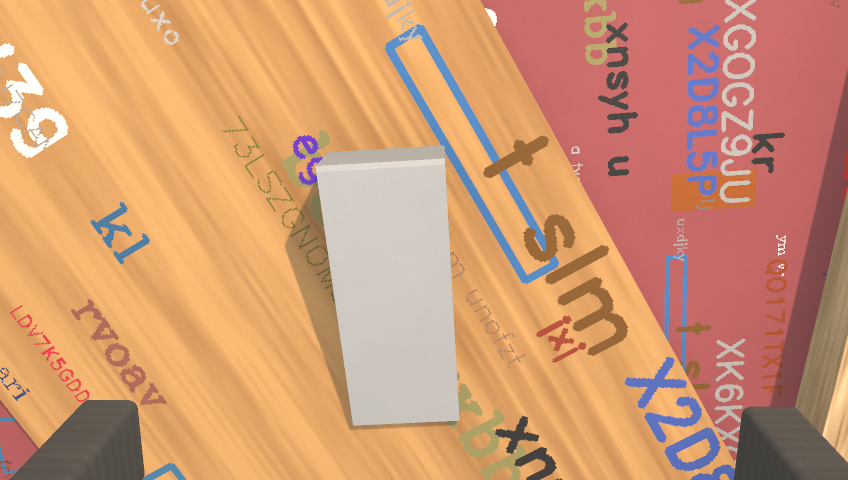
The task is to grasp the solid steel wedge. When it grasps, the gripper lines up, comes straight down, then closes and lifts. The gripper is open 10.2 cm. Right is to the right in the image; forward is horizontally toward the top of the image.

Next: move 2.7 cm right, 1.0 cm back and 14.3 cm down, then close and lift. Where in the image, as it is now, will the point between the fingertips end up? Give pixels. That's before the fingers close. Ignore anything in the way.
(514, 259)

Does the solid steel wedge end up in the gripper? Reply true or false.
false

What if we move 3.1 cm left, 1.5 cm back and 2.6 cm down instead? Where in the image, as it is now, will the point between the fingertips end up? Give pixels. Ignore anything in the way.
(291, 438)

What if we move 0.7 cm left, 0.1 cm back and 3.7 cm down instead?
(406, 357)
